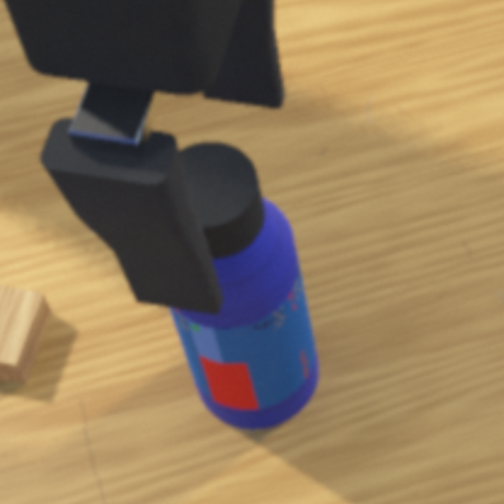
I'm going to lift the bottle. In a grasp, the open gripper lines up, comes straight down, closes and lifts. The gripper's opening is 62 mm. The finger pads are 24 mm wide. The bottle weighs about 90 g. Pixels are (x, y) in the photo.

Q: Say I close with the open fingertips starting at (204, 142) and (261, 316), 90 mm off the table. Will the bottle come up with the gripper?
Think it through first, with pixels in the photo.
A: Way in: clear.
The fingers overlap it by 23 mm from their tips.
Width at the pads: 30 mm
Once gripped, the pads press on it about 25° from head-on.
Weight: about 90 g
Center of mass: (237, 297), 4 mm horizontally from the middle of where it's gripped
The pads can hold that.
Answer: Yes.
